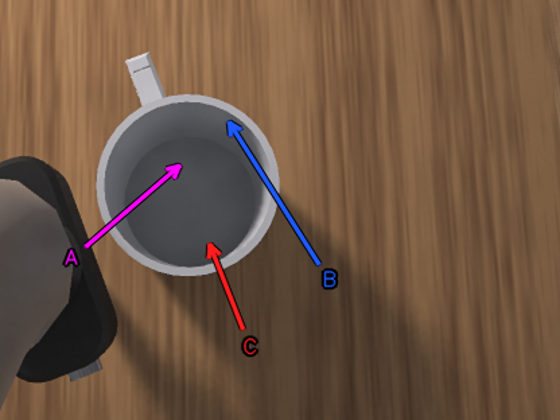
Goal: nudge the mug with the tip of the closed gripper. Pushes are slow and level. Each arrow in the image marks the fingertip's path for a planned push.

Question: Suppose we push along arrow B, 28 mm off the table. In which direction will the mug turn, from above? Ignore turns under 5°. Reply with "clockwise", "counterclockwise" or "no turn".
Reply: counterclockwise
